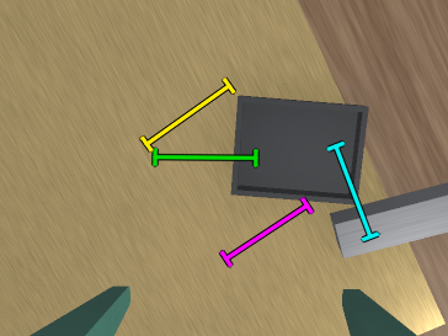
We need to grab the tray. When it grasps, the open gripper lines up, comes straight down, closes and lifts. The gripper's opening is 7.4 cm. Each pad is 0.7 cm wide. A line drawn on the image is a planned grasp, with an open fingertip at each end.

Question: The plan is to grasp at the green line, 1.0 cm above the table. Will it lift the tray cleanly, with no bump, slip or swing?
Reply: Yes
